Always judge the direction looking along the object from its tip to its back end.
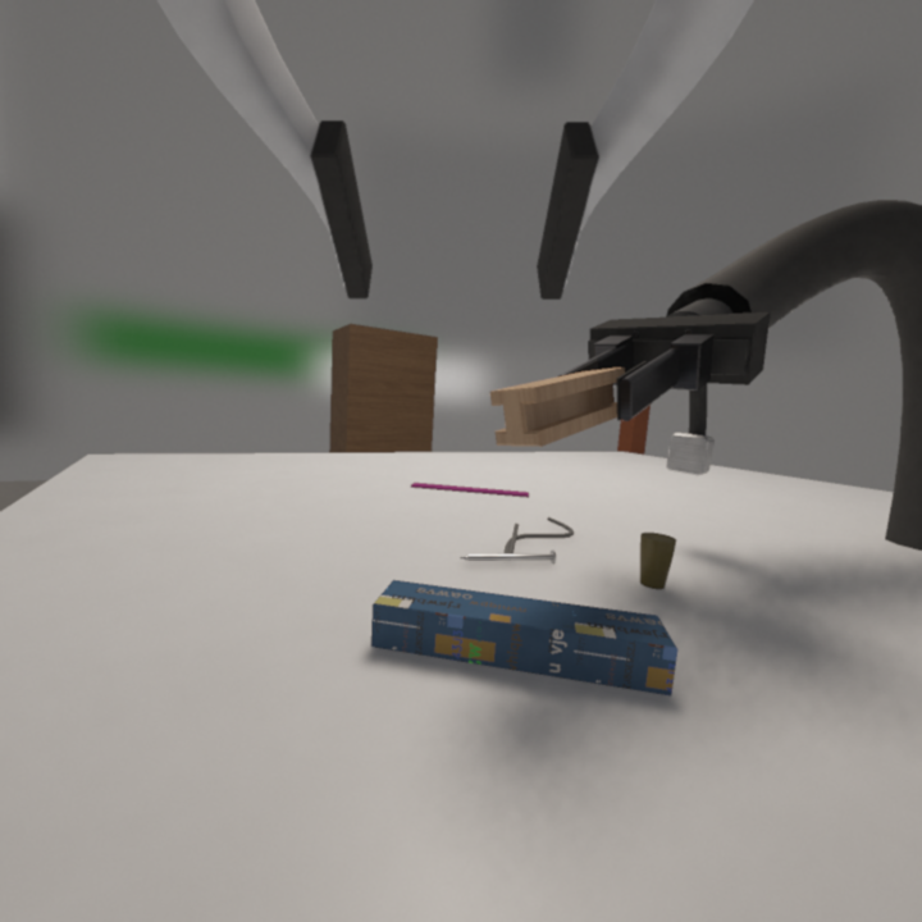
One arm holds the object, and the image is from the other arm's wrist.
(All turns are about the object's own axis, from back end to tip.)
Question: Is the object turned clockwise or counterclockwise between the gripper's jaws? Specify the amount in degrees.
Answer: Counterclockwise, 8.1 deg
